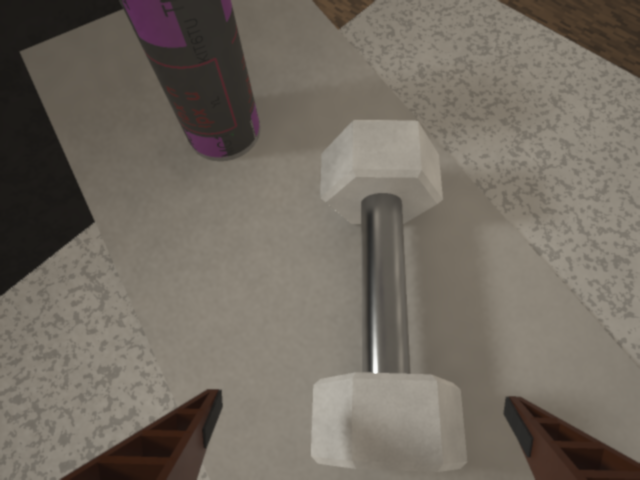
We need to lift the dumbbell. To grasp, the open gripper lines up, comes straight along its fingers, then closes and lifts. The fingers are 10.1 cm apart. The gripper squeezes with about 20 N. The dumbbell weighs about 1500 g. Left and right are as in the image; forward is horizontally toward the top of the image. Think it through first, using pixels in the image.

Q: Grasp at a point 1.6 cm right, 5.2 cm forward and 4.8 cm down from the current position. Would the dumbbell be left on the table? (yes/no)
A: Open fingertips: [284, 298] and [485, 301]
Their height above the table: 4.3 cm
Way in: clear.
The fingers overlap it by 0.3 cm from their tips.
They meet a corner or a slope.
That's too steep for friction to hold.
Answer: yes
